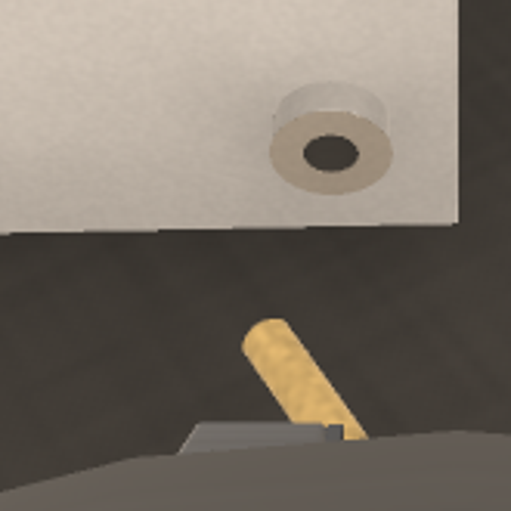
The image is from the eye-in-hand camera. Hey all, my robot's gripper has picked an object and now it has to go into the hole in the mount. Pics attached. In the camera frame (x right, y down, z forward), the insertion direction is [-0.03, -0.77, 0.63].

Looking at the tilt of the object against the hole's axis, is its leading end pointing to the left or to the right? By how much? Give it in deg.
Left, 29.1 degrees
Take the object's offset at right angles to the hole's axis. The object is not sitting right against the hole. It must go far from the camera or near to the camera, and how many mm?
Near to the camera, by 6.3 mm.
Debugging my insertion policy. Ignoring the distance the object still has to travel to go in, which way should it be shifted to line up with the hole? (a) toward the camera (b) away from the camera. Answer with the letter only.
a
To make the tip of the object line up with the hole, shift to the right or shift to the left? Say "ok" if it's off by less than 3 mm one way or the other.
Right
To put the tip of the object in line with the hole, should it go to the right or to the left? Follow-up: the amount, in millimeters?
Right, 5.1 mm
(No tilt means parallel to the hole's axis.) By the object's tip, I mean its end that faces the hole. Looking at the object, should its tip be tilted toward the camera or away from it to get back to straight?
toward
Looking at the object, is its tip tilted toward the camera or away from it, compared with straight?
away
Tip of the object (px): x=262, y=333
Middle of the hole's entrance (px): x=331, y=153
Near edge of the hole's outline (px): x=332, y=134
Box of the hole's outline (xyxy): [303, 134, 358, 172]
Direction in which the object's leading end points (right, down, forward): [-0.51, -0.65, 0.56]
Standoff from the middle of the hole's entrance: 13.5 mm
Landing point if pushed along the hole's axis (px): x=267, y=203
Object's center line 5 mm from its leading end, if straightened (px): x=260, y=384
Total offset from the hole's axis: 8.1 mm
